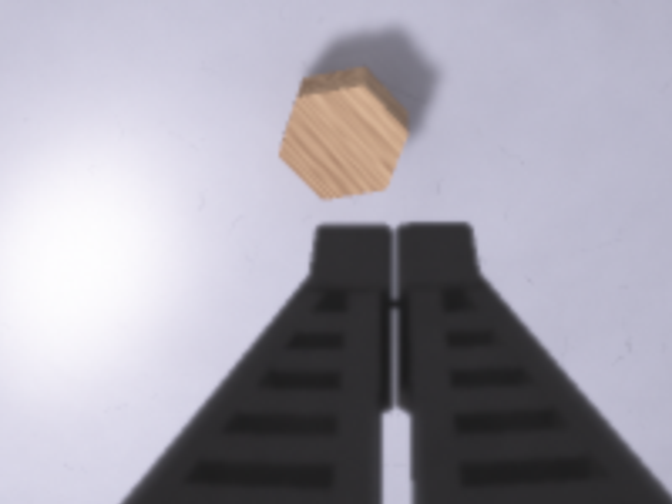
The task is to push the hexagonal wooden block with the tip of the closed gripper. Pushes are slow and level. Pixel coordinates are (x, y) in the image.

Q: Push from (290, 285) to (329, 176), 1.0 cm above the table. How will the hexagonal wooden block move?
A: It slides along with almost no turn.
